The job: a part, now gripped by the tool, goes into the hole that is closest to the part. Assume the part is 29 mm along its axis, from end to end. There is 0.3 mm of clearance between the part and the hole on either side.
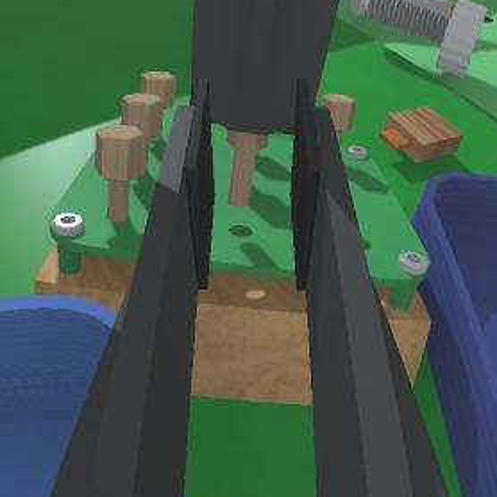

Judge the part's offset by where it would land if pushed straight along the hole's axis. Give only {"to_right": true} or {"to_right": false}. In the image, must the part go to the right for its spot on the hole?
{"to_right": true}
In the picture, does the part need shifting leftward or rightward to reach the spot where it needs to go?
It needs shifting rightward.
